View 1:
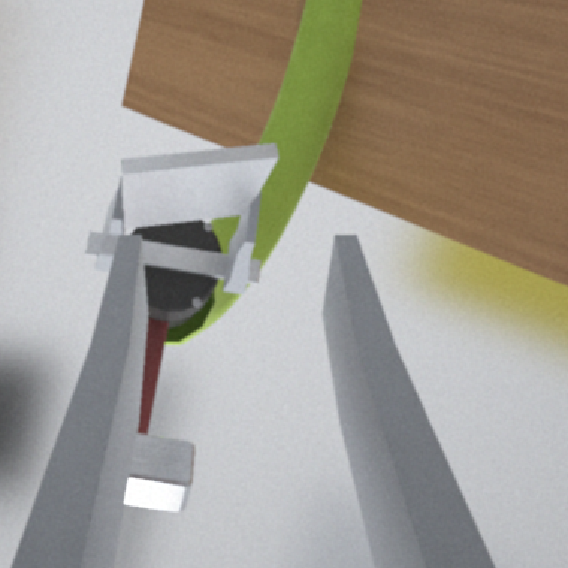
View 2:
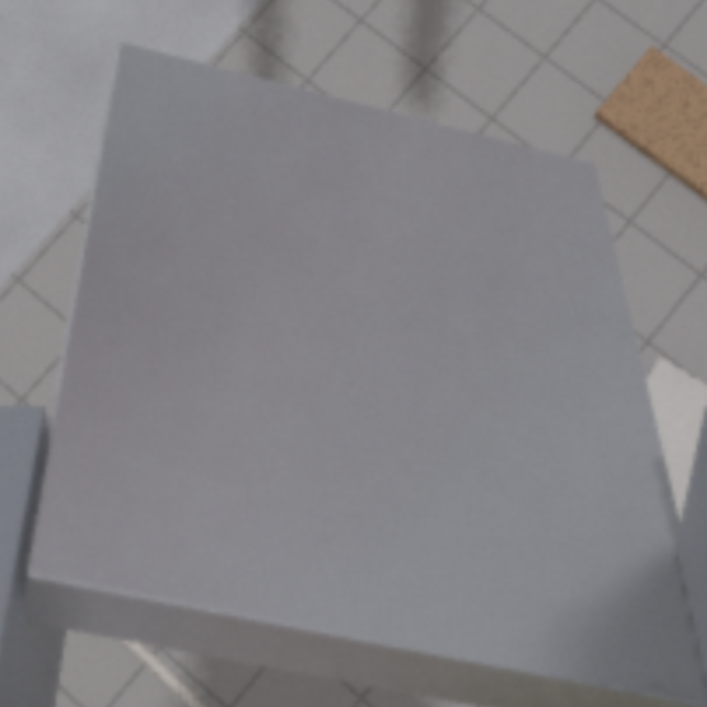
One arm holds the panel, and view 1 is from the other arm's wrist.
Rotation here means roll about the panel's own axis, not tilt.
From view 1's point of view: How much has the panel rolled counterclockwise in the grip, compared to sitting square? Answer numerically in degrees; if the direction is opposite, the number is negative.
+17

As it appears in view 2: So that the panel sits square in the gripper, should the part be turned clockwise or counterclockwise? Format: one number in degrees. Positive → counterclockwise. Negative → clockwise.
+17
